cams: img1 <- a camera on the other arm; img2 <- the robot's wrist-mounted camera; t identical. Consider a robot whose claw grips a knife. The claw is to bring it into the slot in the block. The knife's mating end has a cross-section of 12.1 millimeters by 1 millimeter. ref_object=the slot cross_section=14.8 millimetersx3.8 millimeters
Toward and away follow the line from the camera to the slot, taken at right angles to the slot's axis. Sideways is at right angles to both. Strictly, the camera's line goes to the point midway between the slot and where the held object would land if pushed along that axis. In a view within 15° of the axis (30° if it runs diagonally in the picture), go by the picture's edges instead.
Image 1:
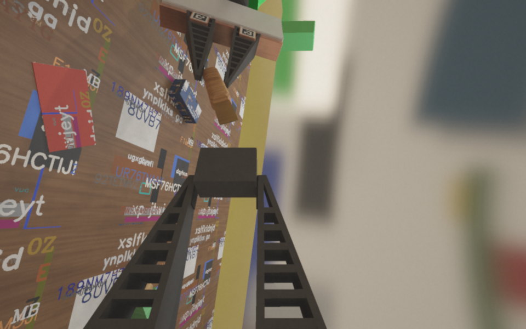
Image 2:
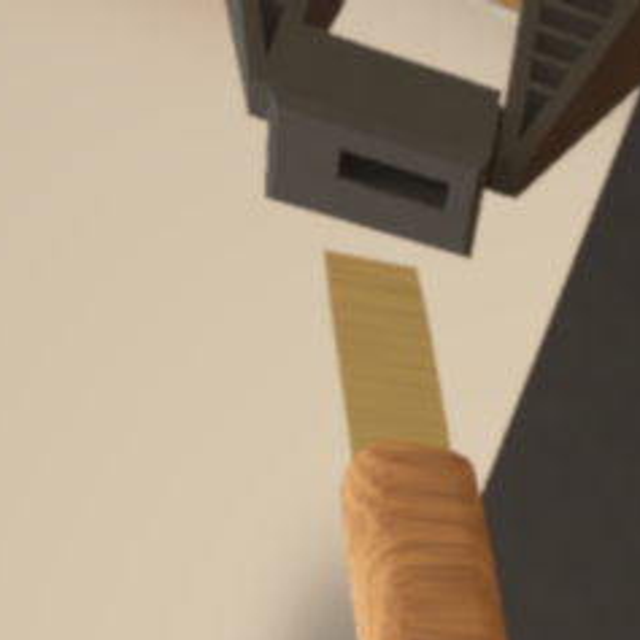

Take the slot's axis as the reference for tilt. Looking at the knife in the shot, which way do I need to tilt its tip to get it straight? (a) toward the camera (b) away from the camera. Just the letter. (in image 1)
b

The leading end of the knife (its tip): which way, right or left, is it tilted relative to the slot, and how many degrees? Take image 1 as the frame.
Right, 13.3°

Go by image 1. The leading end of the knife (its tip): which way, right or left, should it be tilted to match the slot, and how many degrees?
Left, 13.3°

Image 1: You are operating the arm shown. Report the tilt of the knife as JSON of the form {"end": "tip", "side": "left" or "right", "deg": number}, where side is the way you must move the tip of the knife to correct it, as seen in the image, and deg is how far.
{"end": "tip", "side": "left", "deg": 13.3}

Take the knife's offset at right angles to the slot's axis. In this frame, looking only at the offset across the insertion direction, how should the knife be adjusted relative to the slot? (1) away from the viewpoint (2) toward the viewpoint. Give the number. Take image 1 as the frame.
1

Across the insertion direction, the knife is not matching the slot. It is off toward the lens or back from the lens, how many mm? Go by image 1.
Toward the lens, 1.6 mm.

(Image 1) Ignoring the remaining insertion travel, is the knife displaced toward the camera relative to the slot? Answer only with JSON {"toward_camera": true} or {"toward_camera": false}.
{"toward_camera": true}
